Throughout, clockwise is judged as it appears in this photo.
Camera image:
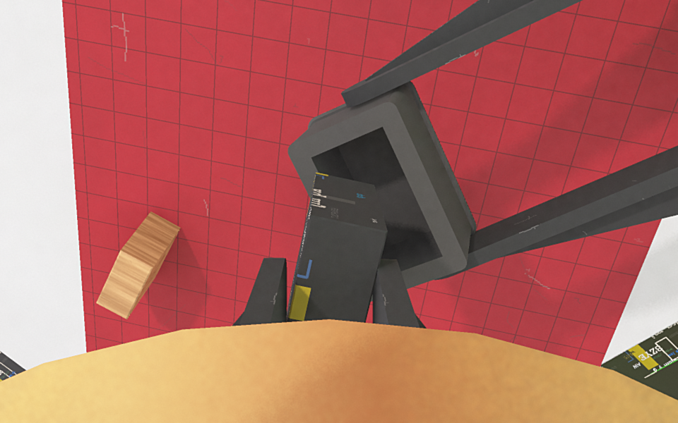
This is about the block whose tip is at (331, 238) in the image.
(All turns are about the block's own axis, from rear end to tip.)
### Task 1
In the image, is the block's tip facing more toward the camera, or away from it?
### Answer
Away
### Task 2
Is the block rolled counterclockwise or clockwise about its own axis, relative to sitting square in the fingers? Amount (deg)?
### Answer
11° clockwise
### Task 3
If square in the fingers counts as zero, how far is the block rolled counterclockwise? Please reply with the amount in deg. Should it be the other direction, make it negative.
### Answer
-11
